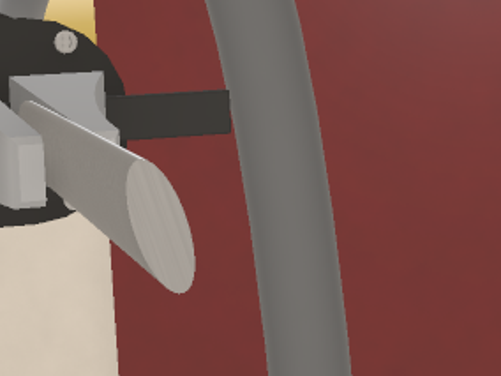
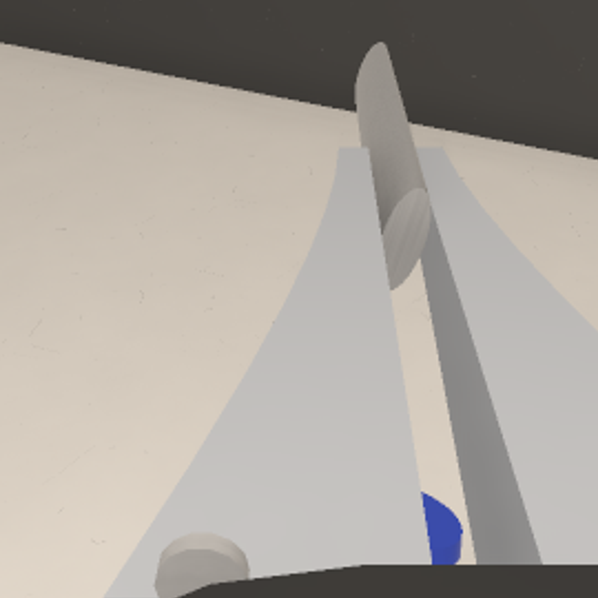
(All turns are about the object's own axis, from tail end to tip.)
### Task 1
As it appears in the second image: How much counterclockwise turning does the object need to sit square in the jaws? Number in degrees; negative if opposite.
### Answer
17
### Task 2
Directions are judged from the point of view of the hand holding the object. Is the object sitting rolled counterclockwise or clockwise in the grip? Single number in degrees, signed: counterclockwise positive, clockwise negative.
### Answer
-17
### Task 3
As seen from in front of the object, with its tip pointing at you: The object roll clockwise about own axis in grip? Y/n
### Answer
No
